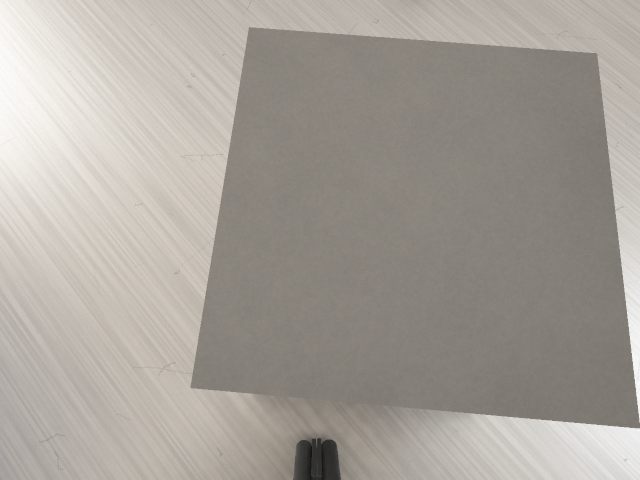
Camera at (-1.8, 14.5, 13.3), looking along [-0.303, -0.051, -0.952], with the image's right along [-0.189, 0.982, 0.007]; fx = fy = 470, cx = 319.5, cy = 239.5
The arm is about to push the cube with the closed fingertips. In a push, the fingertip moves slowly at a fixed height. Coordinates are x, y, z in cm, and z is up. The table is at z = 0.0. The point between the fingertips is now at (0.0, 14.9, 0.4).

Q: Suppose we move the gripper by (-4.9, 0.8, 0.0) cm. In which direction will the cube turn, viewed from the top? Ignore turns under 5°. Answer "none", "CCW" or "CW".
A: none
